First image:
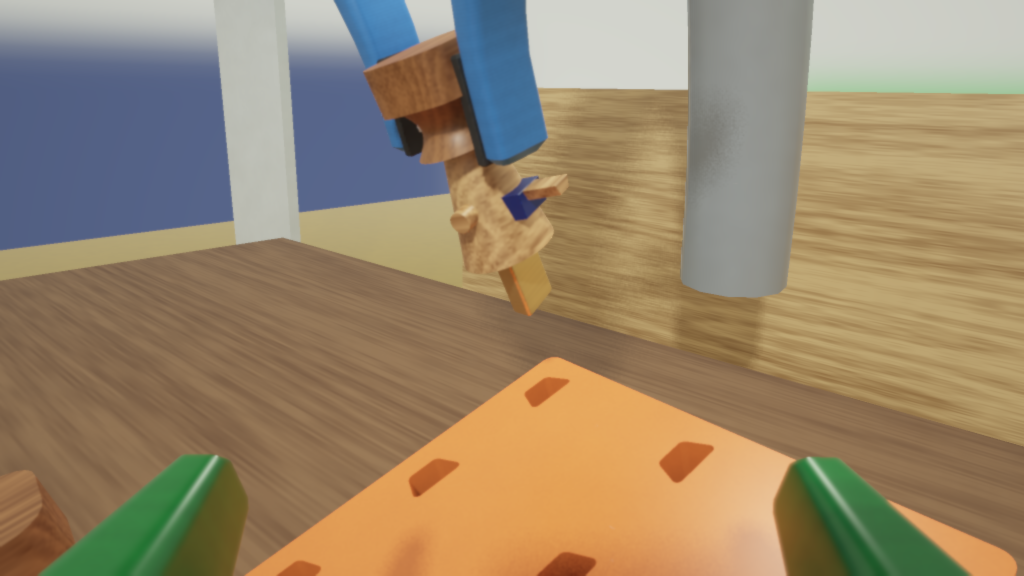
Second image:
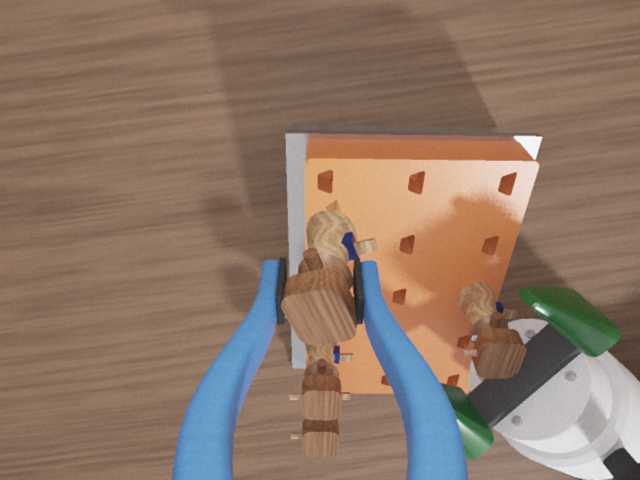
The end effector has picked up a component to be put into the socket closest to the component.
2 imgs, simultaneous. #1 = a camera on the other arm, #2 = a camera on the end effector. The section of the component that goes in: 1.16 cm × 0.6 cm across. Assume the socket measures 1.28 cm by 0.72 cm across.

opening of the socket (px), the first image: (544, 389)
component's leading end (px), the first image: (531, 302)
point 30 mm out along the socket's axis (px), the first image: (517, 287)
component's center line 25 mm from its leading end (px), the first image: (492, 206)
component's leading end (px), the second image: (334, 211)
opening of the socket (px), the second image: (325, 181)
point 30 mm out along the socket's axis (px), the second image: (325, 215)
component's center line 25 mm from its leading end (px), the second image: (329, 249)
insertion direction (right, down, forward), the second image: [0.00, -0.58, 0.82]
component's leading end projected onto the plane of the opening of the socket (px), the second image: (333, 181)
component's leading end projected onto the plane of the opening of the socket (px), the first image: (554, 394)
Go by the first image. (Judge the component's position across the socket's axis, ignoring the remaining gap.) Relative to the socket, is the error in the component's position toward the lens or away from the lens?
Toward the lens
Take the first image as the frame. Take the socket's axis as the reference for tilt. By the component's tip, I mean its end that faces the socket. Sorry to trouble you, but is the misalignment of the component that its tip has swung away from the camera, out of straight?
No
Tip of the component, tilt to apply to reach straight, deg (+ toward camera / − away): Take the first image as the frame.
-2.9°
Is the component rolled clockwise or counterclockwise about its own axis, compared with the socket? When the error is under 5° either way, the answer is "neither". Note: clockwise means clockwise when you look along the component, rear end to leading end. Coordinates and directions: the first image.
counterclockwise
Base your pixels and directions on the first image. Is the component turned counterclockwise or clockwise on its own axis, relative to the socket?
counterclockwise
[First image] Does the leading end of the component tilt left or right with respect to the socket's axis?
right
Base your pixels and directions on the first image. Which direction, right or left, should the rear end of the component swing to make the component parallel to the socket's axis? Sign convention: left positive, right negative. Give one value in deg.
-6.7
